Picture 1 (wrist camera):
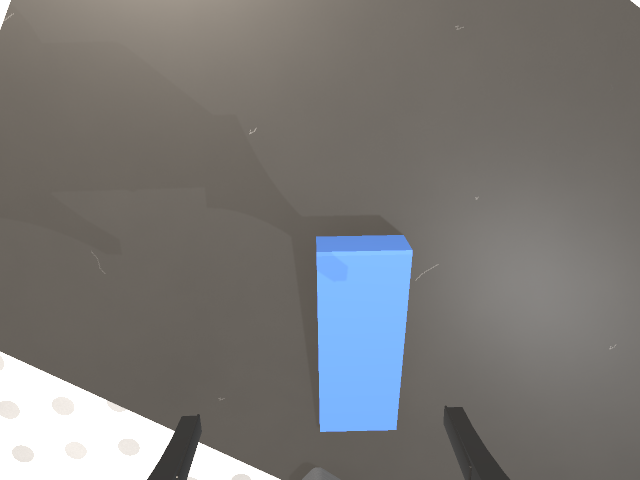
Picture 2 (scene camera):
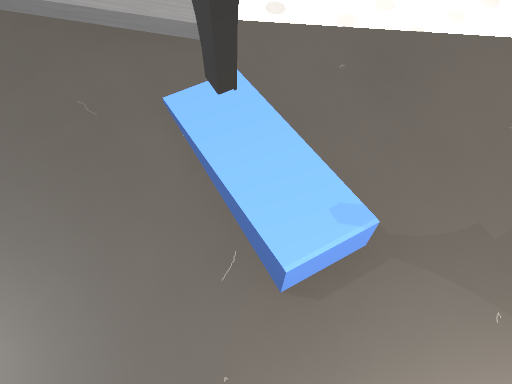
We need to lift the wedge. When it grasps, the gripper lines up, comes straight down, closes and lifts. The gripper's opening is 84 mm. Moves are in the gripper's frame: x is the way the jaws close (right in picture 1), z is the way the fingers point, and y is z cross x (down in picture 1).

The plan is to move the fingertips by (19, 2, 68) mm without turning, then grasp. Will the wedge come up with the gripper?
Yes.
